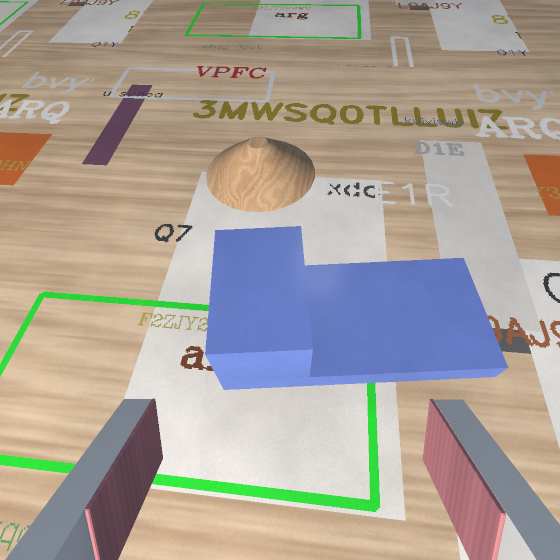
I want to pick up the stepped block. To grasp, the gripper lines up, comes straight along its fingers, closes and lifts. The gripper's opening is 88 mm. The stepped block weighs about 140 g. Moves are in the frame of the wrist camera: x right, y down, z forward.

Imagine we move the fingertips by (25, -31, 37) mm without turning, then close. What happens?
A finger hits the stepped block on the way in.

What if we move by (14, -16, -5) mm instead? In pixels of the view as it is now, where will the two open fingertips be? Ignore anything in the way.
(197, 383) and (475, 383)
